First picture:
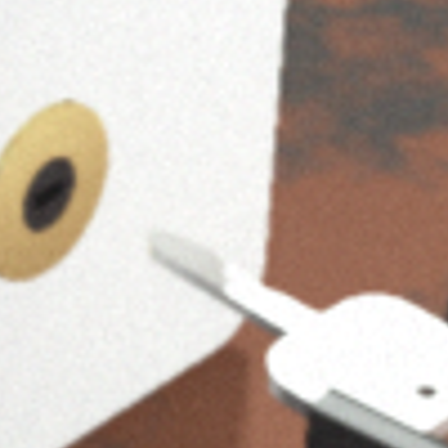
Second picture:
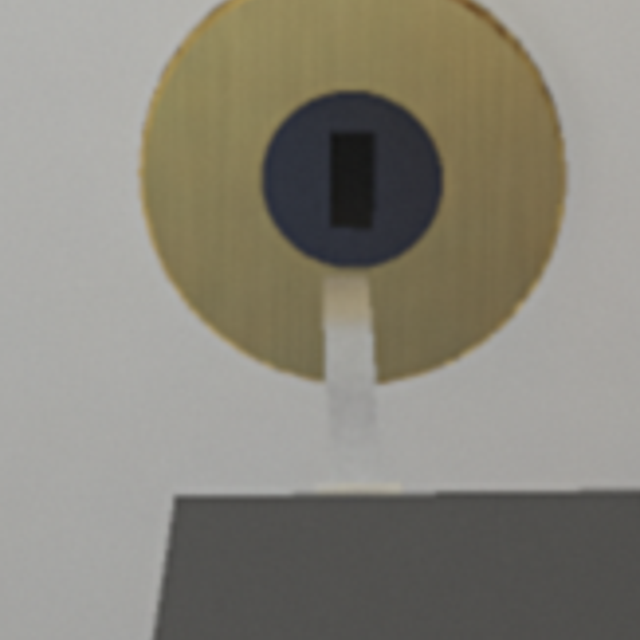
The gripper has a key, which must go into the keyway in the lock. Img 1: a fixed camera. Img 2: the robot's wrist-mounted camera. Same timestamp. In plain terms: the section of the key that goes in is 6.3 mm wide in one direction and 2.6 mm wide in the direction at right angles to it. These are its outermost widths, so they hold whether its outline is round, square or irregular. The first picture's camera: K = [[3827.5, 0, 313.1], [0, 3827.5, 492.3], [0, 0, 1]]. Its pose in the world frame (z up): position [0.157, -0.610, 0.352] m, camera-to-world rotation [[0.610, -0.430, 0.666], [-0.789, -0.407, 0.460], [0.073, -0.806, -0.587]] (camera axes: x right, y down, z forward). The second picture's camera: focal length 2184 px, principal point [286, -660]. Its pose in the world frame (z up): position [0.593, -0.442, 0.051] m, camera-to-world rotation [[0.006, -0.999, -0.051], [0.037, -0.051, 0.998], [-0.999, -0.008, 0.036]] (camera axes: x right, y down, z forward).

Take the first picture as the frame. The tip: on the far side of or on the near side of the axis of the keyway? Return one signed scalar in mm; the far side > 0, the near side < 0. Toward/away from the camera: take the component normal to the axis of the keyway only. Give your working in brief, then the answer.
The first picture: tip at [150, 235], keyway at [49, 194]
The second picture: tip at [345, 291], keyway at [352, 179]
Let g be the gap along the axis, d the offset away from the first picture's camera, and s the offset downward in the first picture
s ≈ -1.1 mm
In the first picture it looks 16.0 mm out along the axis: 0.84 g + 0.54 d = 16.0
In the second picture it looks 6.1 mm out along the axis: 0.41 g - 0.72 d + 0.57 s = 6.1
Solving: g = 18.3 mm, d = 1.1 mm
Answer: 1.1
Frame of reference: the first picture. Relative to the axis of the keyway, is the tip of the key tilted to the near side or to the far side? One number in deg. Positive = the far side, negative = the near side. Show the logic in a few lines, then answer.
Tip at [150, 235]
50 mm back along its center line: [407, 391]
If it were straight, that would be at [425, 369]
The difference has a component of 5.3 px to the near side
At about 3.22 px/mm, that's 5.3 / 3.22 = 1.6 mm
Its tail end leans asin(1.6 / 50) = 2° that way, so its tip points to the far side
Answer: 2
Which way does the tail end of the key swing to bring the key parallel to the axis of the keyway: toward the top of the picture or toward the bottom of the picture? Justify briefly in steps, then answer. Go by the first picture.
Tip at [150, 235]
50 mm back along its center line: [407, 391]
If it were straight, that would be at [425, 369]
The difference has a component of 26.6 px toward the bottom of the picture
At about 7.15 px/mm, that's 26.6 / 7.15 = 3.7 mm
Its tail end leans asin(3.7 / 50) = 4° that way, so its tip points toward the top of the picture
Answer: up
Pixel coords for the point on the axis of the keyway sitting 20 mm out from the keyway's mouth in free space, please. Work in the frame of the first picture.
[152, 245]
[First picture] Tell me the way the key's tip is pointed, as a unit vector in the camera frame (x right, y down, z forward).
[-0.74, -0.47, 0.49]
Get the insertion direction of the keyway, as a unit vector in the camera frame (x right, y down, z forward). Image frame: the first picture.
[-0.79, -0.41, 0.46]
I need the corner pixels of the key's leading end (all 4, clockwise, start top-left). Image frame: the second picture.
[323, 277], [367, 276], [368, 306], [324, 307]
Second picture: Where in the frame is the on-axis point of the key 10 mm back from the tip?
[350, 395]
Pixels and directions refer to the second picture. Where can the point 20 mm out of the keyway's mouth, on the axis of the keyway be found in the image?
[349, 330]
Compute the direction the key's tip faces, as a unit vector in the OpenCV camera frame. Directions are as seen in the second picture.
[0.00, -0.12, 0.99]
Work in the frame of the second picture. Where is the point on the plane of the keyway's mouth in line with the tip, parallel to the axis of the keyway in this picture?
[348, 158]
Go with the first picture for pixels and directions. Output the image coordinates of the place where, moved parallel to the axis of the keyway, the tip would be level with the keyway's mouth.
[55, 189]
